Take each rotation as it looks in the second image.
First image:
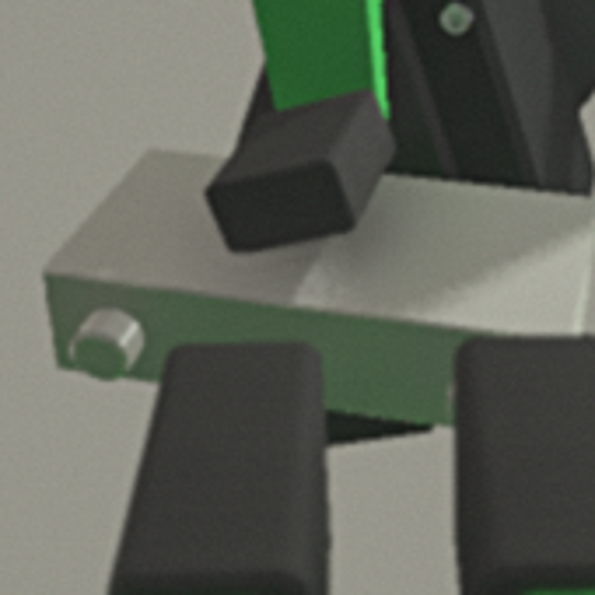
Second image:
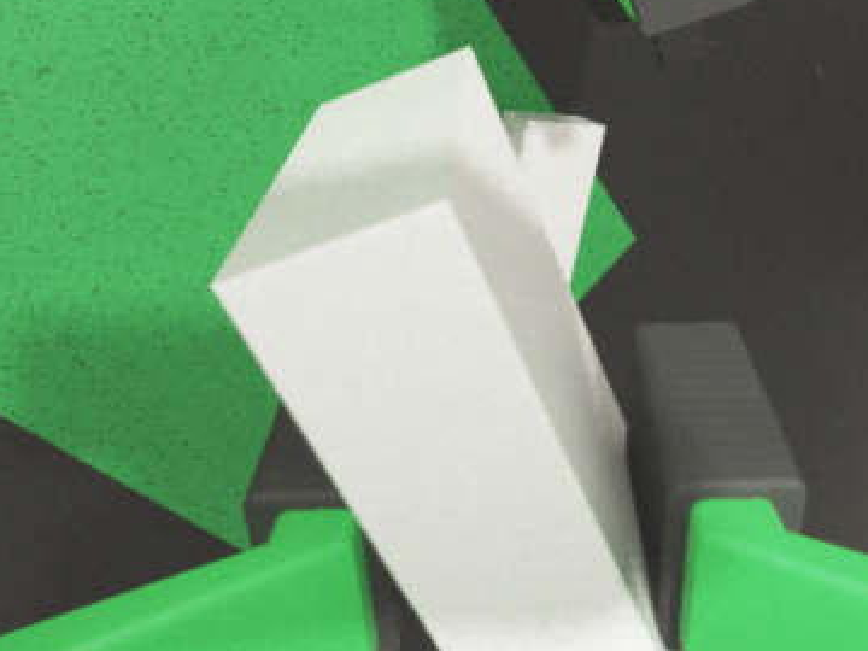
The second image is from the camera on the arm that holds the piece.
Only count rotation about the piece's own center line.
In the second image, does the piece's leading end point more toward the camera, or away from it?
away
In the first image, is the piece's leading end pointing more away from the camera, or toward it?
toward
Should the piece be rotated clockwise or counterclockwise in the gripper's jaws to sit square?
clockwise
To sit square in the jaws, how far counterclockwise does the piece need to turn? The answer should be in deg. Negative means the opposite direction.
-20
